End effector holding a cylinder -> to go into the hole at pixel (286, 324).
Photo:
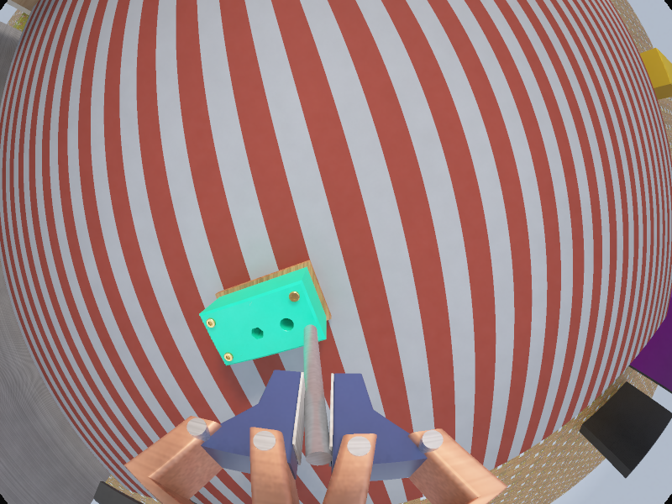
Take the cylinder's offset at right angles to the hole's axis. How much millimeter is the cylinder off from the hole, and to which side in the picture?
10.5 mm to the right
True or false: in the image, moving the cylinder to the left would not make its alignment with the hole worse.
True
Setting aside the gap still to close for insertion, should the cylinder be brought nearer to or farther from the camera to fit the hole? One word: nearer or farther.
farther
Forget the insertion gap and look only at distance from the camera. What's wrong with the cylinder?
Too close to the camera.
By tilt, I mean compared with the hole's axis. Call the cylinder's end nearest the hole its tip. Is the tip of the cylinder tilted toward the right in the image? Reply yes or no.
no
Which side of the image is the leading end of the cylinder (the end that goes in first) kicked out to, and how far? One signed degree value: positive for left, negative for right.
4.7°
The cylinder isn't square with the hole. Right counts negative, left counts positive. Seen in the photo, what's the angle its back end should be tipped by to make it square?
4.7°
